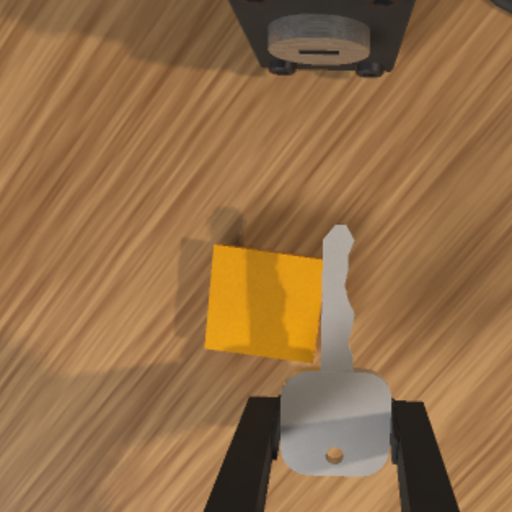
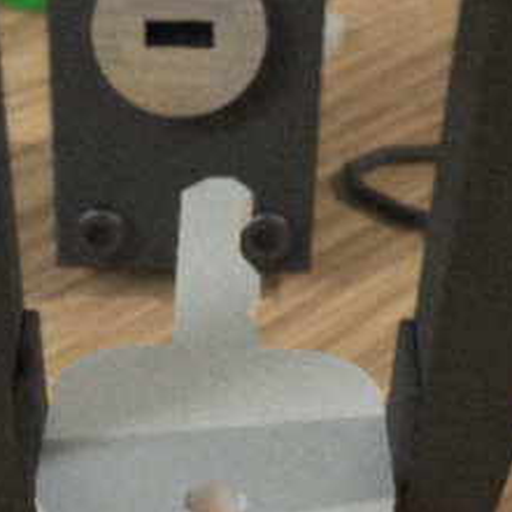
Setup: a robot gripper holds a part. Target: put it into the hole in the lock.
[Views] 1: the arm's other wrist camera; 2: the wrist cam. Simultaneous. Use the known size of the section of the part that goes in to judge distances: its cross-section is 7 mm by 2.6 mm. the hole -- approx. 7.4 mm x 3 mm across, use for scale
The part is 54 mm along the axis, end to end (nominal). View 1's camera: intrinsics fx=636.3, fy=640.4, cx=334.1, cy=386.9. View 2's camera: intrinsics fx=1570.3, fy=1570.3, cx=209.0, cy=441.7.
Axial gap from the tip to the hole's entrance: 3.0 cm
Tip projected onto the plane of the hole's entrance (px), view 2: [224, 75]
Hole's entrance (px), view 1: [319, 52]
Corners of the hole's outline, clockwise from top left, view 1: [298, 49], [339, 50], [339, 55], [299, 53]
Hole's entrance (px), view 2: [179, 33]
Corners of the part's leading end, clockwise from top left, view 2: [209, 177], [232, 178], [232, 203], [209, 203]
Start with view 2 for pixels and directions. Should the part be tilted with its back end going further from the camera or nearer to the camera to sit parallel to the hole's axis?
Nearer
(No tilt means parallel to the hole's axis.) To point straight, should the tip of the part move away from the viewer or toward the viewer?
away
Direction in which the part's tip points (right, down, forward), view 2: [0.02, -0.58, 0.82]
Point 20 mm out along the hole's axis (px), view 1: [316, 168]
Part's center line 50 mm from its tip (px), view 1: [334, 457]
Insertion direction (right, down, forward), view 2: [0.02, -0.54, 0.84]
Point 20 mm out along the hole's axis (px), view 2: [172, 102]
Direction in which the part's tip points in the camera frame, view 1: [0.02, -0.96, -0.28]
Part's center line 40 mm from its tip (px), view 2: [216, 445]
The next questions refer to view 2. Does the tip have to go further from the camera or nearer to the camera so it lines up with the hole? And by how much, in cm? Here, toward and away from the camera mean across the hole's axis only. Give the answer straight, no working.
Nearer, 0.4 cm
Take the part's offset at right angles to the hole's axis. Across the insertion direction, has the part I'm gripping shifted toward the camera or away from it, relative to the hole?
It has shifted away from the camera.
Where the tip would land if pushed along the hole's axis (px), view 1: [345, 59]
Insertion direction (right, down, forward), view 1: [0.03, -0.97, -0.24]
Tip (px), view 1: [340, 224]
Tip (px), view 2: [221, 190]
